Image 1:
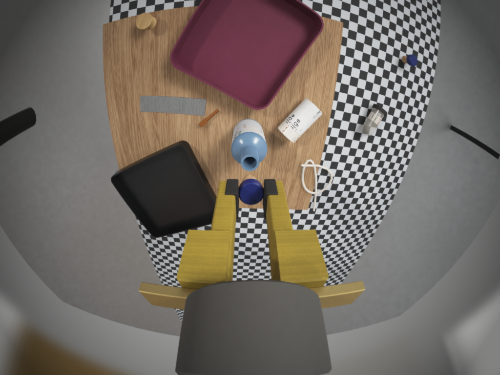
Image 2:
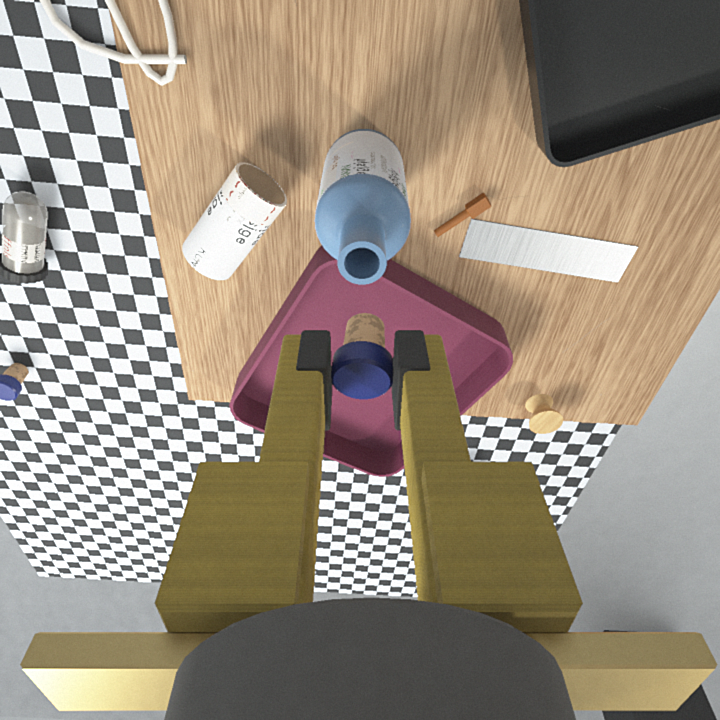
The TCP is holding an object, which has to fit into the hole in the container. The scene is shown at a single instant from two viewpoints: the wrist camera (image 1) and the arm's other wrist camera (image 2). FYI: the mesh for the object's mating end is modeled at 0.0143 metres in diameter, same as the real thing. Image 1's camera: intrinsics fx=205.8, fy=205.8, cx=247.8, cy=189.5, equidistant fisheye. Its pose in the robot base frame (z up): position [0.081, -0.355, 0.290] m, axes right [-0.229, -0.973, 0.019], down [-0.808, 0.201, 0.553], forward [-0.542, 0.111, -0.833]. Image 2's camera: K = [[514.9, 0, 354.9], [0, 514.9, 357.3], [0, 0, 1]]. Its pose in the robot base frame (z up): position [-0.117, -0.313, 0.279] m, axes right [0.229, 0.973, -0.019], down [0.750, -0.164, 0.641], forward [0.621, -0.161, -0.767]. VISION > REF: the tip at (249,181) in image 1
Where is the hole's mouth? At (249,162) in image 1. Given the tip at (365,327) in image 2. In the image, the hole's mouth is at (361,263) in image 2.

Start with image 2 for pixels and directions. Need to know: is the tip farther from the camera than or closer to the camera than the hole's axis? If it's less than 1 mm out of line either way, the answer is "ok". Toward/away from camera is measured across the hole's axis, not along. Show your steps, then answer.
Image 2: tip at (365,327), hole at (361,263)
Image 1: tip at (249,181), hole at (249,162)
Let g be the gap along the axis, d the offset away from image 2's camera, and s the offset to the right in image 2
s ≈ 1.6 mm
In image 2 it looks 21.9 mm out along the axis: 0.49 g + 0.87 d - 0.01 s = 21.9
In image 1 it looks 16.6 mm out along the axis: 0.44 g - 0.9 d - 0.05 s = 16.6
Solving: g = 41.6 mm, d = 1.8 mm
So: Farther
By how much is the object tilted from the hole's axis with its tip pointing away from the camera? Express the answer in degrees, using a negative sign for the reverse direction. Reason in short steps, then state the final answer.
Tip at (365,327)
20 mm back along its center line: (362,370)
If it were straight, that would be at (365,364)
The difference has a component of 6.1 px farther from the camera
At about 2.34 px/mm, that's 6.1 / 2.34 = 2.6 mm
Its rear end leans asin(2.6 / 20) = 7° that way, so its tip points closer to the camera
So: -7
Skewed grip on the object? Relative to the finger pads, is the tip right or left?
Right
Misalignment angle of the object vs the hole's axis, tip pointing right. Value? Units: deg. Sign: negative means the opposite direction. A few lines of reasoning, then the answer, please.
Tip at (365,327)
20 mm back along its center line: (362,370)
If it were straight, that would be at (365,364)
The difference has a component of 2.8 px left
At about 3.1 px/mm, that's 2.8 / 3.1 = 0.9 mm
Its rear end leans asin(0.9 / 20) = 3° that way, so its tip points right
So: 3
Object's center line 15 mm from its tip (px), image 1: (250,188)
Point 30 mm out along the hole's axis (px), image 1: (250,176)
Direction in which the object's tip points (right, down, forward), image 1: [-0.06, -0.44, 0.90]
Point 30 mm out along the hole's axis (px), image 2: (361,304)
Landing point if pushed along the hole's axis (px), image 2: (365,267)
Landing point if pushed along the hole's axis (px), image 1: (248,161)
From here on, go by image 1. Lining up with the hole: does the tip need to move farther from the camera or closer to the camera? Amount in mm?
1.8 mm farther
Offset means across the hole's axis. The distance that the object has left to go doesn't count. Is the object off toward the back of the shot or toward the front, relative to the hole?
Toward the front
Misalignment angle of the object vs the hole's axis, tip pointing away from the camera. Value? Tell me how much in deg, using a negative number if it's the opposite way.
7
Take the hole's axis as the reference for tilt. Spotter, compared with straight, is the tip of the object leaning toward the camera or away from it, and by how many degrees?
Away from the camera, 7°
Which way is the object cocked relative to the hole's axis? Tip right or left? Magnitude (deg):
3° left
